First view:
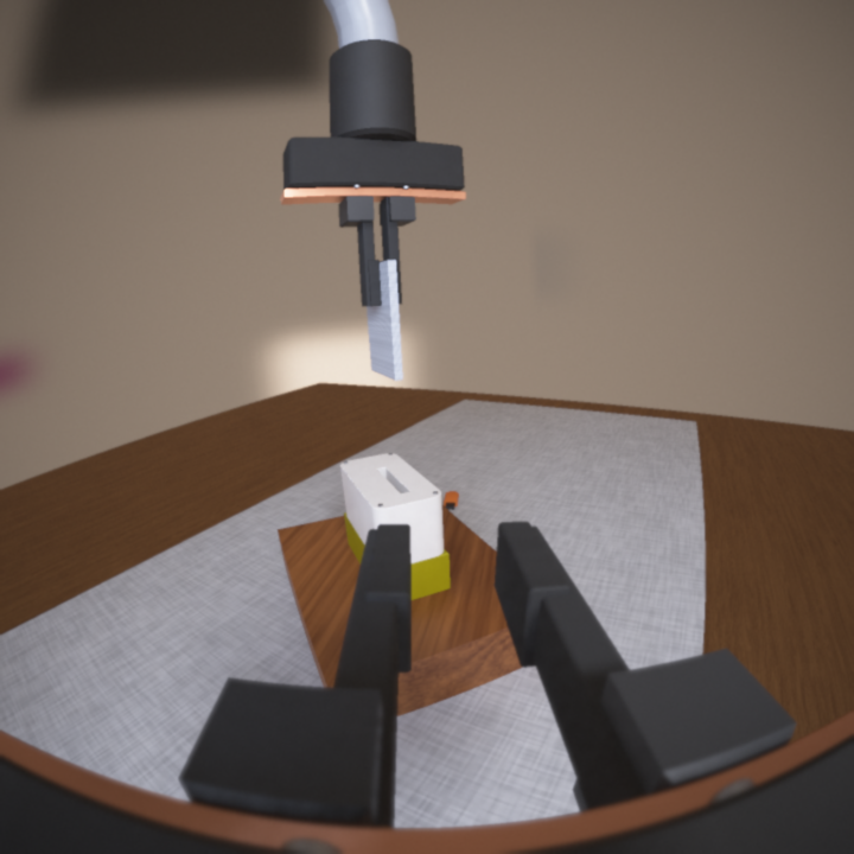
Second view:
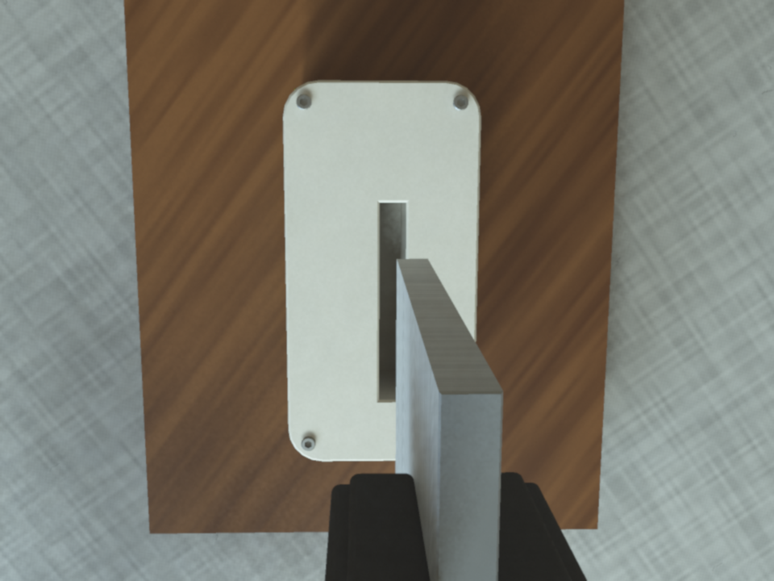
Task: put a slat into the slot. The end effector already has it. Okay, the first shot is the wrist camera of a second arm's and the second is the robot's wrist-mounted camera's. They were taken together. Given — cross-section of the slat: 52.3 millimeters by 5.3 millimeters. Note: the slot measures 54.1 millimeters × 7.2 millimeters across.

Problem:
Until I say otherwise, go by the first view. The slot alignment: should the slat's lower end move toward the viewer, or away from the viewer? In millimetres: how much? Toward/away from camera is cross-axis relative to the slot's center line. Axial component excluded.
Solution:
2.4 mm away
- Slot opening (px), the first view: (392, 479)
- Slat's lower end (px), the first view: (385, 374)
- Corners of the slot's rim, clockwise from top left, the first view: (377, 468), (385, 467), (410, 491), (401, 493)
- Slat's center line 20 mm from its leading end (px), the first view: (383, 346)
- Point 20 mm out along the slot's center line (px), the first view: (390, 454)
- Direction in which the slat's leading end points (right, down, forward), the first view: [0.05, 0.96, 0.28]
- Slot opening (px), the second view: (392, 303)
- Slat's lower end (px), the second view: (410, 405)
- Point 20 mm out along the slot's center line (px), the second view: (395, 319)
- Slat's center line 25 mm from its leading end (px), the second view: (421, 457)
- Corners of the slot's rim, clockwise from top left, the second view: (379, 202), (406, 202), (405, 400), (378, 400)
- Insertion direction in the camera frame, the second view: [-0.03, -0.18, 0.98]
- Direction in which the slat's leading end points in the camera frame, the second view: [-0.03, -0.18, 0.98]
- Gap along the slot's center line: 80.2 mm
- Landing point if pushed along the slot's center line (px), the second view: (392, 312)
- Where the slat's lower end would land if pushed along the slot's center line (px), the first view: (393, 480)

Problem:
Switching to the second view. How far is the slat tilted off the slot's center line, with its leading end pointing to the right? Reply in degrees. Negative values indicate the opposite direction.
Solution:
0

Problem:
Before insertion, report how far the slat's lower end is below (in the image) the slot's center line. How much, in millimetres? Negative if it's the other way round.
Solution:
2.6

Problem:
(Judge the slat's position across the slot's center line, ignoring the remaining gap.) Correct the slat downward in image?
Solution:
No
